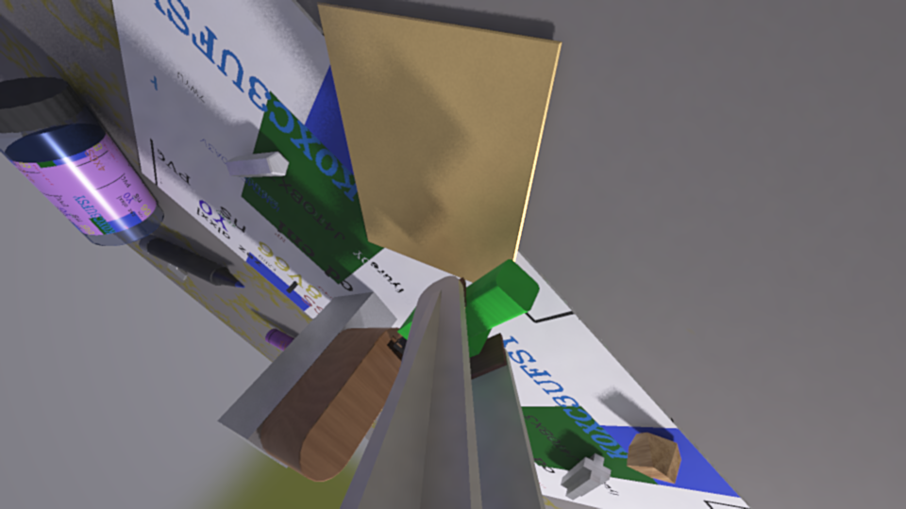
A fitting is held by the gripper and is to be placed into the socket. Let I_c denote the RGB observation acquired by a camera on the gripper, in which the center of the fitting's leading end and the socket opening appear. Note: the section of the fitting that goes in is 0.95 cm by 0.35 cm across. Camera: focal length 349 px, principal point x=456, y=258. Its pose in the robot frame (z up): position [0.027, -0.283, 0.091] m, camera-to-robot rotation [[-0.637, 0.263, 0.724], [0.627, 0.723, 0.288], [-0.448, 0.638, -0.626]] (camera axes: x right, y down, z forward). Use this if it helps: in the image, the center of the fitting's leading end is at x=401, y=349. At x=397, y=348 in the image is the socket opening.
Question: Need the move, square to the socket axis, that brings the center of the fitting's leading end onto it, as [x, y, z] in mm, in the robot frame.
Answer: [-0.2, -1.5, 0.5]
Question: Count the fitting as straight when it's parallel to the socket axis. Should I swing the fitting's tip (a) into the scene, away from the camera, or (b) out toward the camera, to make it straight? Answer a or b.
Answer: b
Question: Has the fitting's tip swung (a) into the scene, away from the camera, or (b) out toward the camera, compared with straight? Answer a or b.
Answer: a
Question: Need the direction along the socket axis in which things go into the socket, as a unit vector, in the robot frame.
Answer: [0.99, -0.16, 0.00]
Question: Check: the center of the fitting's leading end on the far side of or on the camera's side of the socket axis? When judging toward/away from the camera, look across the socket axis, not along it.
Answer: Far side
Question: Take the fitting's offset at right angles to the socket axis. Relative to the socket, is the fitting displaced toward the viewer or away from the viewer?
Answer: Away from the viewer
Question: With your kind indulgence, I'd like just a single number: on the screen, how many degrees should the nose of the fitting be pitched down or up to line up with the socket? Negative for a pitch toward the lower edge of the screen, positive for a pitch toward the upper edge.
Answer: +13°
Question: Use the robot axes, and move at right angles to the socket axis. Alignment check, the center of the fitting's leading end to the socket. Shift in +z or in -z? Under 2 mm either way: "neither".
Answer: neither
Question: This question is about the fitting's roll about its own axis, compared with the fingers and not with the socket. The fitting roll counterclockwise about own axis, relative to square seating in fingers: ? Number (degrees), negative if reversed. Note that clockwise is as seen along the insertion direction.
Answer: 0
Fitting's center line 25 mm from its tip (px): x=425, y=336
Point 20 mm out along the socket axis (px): x=426, y=350
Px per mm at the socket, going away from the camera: 1.8
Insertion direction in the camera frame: [-0.73, 0.14, 0.67]
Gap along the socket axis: 1.5 mm
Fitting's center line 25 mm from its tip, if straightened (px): x=440, y=351
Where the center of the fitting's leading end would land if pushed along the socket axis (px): x=399, y=349
